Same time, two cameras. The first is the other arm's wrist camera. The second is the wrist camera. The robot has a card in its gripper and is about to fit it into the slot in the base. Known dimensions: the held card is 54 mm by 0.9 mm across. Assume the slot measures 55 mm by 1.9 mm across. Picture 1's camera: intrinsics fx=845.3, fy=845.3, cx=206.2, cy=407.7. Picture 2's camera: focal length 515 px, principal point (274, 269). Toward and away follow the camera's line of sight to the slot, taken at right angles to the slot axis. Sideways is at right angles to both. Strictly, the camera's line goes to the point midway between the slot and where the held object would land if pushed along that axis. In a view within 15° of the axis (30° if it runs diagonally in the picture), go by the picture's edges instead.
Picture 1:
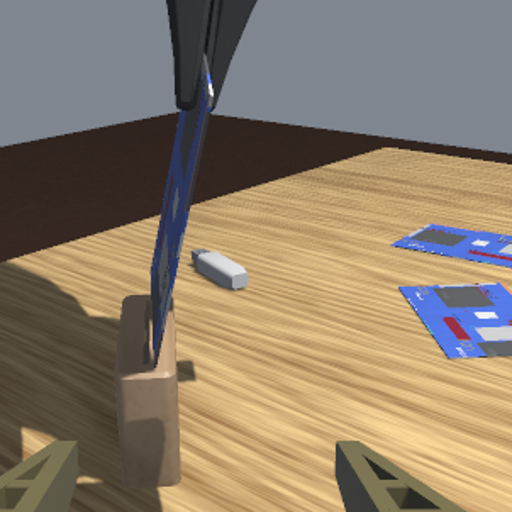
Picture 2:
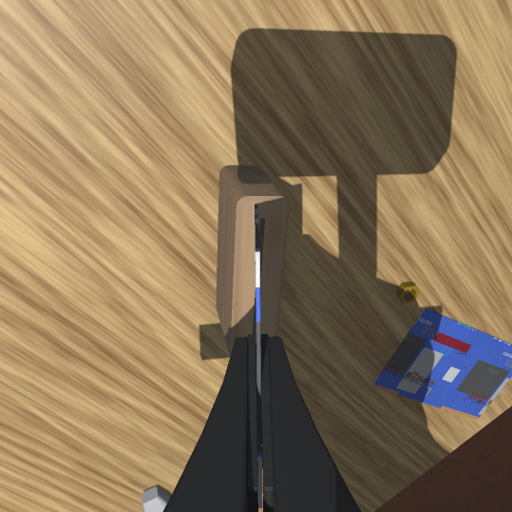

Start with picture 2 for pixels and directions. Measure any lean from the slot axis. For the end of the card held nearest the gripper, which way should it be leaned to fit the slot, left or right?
right

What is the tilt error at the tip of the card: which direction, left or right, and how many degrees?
Right, 6°

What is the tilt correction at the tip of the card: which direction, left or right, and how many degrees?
Left, 6°

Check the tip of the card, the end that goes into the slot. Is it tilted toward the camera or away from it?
Away from it

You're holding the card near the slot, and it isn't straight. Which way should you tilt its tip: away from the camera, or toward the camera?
toward

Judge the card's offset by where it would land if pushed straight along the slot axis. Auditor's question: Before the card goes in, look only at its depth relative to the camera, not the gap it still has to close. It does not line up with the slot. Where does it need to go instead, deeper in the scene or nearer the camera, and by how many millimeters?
Deeper in the scene, 7 mm

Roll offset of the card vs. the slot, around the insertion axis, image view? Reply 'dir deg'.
ccw 2

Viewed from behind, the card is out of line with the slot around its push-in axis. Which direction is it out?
Counterclockwise
